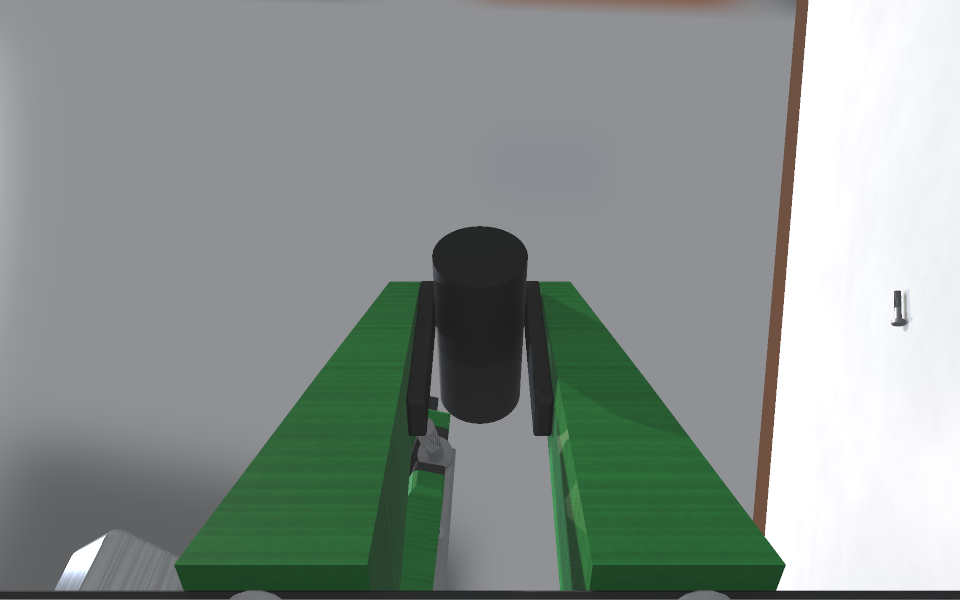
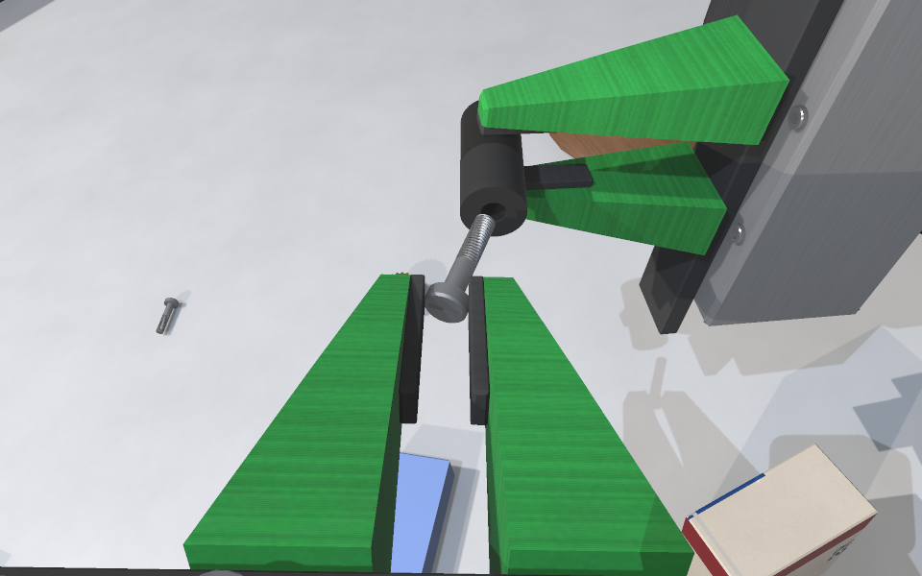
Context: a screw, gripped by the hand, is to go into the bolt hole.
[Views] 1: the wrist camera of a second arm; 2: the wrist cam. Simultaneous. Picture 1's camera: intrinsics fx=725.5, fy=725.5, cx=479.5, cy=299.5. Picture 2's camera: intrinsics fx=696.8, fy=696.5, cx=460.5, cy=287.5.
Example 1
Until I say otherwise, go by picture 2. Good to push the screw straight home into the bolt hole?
Not yet. Tilt the screw's tail end 20 deg to the right, pivoting on its leading end. Move the screw 1.6 mm to the right and 11.0 mm away from the viewer. Then push it straight in.
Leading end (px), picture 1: (424, 426)
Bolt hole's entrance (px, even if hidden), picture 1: (479, 391)
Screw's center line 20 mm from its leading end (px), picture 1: (435, 454)
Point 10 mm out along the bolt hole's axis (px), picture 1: (479, 426)
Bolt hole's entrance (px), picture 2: (493, 212)
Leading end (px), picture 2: (485, 221)
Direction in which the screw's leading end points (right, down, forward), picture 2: [0.34, -0.73, 0.59]
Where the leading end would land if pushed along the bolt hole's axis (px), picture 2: (484, 171)
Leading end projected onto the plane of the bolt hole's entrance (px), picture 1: (420, 378)
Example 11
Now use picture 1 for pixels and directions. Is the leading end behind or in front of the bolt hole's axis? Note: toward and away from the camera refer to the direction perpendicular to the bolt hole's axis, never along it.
Behind
